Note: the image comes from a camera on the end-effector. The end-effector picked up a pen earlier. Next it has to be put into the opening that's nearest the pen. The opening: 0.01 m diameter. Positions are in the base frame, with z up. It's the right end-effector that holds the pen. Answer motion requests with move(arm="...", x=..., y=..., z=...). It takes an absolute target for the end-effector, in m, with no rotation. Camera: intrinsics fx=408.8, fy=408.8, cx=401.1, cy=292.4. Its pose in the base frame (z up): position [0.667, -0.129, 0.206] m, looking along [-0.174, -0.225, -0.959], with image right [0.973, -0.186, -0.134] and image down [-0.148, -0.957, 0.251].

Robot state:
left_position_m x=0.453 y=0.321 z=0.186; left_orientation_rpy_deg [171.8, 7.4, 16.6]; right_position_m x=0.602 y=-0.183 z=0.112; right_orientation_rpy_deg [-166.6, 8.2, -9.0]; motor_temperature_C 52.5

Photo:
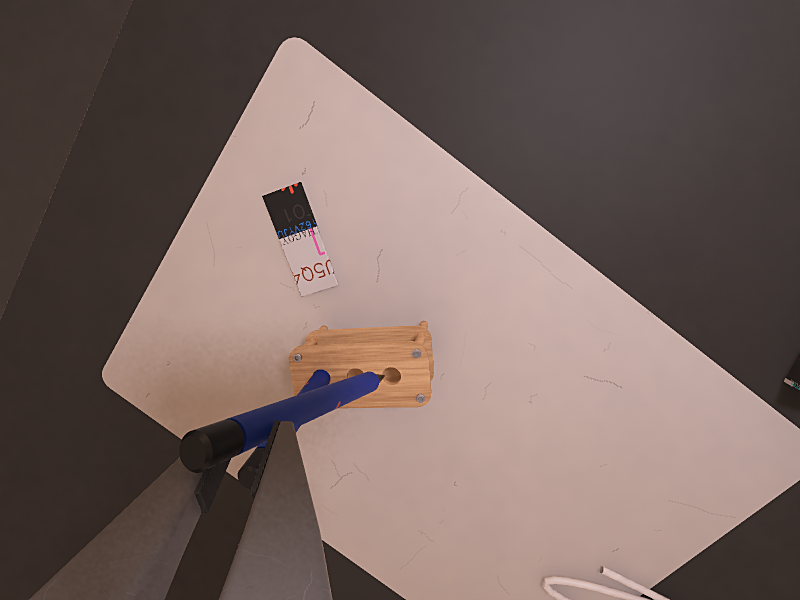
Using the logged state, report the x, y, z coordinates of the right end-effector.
x=0.602 y=-0.183 z=0.112
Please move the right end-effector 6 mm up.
move(arm="right", x=0.602, y=-0.183, z=0.118)
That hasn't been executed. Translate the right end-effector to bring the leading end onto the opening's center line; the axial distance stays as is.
move(arm="right", x=0.605, y=-0.185, z=0.112)
